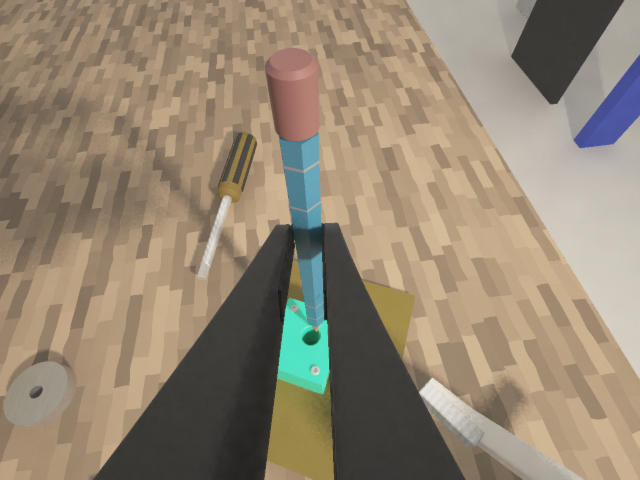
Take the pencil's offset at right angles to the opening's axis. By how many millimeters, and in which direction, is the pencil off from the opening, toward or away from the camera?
1 mm away from the camera

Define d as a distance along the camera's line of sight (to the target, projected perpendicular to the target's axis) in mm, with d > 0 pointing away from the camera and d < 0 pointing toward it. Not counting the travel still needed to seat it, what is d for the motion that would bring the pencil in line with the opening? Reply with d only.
-1

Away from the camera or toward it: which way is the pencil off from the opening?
away

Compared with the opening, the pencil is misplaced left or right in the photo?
Right

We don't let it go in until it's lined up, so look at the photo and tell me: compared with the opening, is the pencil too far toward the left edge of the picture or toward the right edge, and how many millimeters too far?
Toward the right edge, 3 mm

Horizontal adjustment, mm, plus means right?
-3 mm
